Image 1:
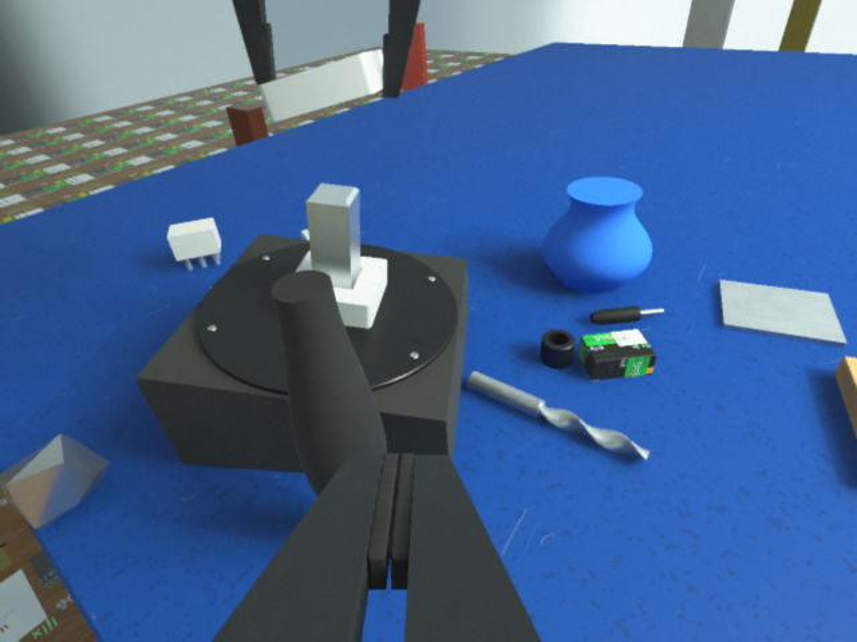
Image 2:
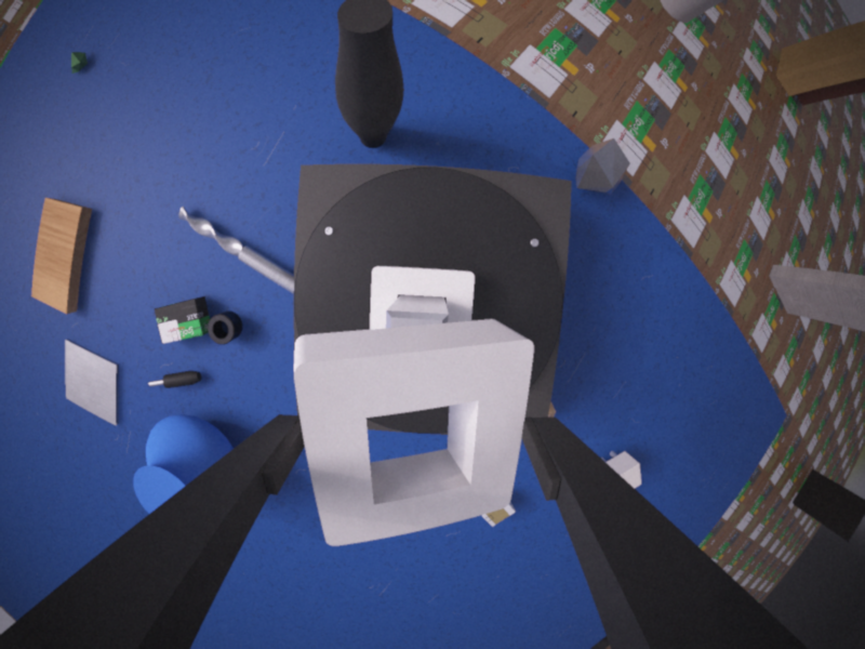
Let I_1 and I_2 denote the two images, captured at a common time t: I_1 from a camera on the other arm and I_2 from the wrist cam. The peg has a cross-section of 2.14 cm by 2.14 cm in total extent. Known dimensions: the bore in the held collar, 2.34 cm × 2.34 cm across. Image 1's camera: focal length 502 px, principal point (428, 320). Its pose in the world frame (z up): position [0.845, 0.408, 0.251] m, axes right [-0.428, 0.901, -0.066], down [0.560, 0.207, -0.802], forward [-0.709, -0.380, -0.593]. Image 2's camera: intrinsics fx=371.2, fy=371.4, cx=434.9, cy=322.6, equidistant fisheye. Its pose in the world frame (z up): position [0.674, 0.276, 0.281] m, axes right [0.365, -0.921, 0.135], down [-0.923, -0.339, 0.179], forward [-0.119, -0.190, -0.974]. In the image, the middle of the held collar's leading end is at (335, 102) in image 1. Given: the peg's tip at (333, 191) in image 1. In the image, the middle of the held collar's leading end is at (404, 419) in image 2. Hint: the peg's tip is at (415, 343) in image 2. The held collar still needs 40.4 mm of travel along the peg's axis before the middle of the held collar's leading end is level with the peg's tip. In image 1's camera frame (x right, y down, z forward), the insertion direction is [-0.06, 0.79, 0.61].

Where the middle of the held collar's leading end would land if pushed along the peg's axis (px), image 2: (413, 371)
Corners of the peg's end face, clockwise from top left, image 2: (391, 317), (442, 320), (439, 369), (389, 366)
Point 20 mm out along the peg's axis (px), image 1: (331, 152)
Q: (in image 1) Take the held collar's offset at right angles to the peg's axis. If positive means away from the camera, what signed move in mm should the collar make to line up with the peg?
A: -9 mm
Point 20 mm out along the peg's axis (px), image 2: (412, 359)
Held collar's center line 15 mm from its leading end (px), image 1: (323, 67)
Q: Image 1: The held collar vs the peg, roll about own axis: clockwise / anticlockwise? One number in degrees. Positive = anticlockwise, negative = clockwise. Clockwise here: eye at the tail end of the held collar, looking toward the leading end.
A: 3.4
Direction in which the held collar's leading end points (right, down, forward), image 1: [0.26, 0.85, 0.46]
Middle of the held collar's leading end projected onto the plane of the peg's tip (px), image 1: (338, 184)
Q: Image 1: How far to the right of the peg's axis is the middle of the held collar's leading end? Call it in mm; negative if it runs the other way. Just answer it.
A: 3
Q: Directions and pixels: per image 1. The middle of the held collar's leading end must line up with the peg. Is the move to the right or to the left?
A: Left
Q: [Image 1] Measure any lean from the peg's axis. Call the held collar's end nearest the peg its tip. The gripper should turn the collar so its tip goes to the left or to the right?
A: So the tip goes to the left.
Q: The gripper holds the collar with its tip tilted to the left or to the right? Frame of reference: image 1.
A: The tip is tilted to the right.
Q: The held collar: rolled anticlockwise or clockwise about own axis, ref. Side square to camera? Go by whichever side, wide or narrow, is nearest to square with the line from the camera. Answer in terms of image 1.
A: Clockwise
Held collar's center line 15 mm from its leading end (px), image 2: (423, 454)
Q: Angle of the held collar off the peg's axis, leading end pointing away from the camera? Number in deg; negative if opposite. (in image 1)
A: -11.9
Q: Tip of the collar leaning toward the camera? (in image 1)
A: Yes
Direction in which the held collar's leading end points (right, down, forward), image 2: [-0.33, -0.28, 0.90]
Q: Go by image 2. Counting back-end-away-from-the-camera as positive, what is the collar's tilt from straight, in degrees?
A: 3.5 degrees
